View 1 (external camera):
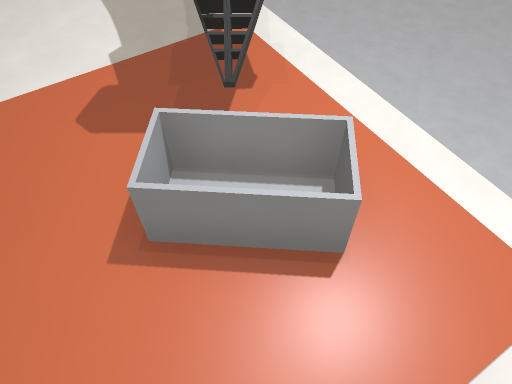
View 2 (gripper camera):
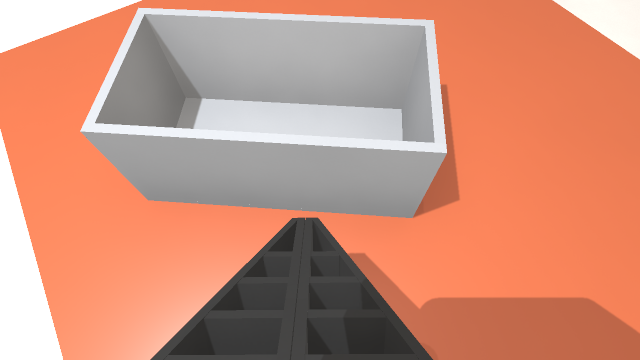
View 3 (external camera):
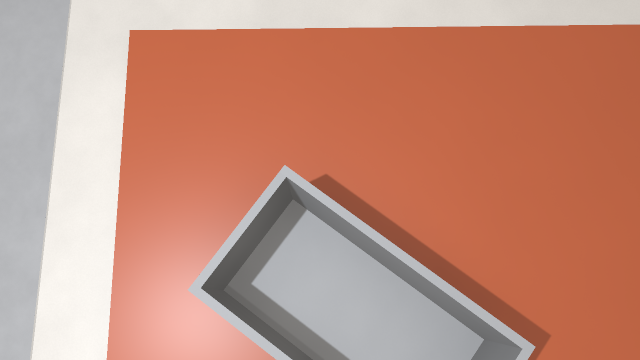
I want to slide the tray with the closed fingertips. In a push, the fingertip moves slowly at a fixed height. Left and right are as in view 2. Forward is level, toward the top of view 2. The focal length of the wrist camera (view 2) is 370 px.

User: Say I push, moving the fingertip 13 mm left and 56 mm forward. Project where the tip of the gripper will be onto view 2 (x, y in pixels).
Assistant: (275, 104)

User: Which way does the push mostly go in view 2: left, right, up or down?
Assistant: up

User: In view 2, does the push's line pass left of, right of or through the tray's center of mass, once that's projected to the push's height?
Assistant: Through it

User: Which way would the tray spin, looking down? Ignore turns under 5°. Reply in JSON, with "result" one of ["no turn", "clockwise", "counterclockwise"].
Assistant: {"result": "no turn"}

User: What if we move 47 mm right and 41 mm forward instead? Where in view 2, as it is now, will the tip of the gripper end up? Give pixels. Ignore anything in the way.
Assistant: (435, 134)

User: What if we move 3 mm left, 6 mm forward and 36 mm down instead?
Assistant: (301, 256)
